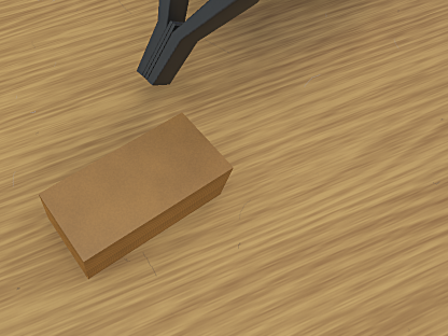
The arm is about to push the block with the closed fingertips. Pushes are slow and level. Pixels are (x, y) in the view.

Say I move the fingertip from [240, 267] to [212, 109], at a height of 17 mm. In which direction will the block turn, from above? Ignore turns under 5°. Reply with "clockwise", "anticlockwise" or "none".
anticlockwise
